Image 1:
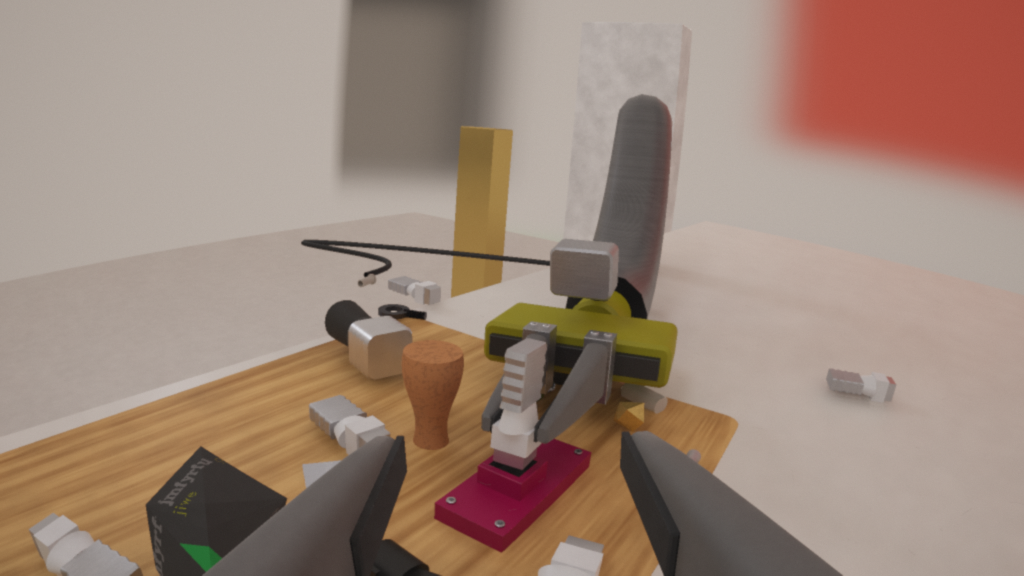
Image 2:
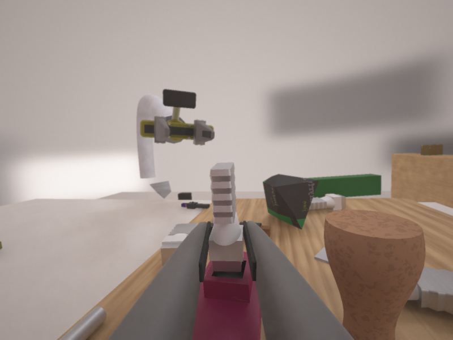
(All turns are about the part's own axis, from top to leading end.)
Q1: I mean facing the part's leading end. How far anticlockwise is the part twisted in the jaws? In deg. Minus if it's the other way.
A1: 6
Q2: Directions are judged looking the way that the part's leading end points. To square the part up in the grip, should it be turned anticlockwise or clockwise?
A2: anticlockwise
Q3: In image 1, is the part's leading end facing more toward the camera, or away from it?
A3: away
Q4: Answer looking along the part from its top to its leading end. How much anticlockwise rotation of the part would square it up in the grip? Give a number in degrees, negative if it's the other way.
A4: 6
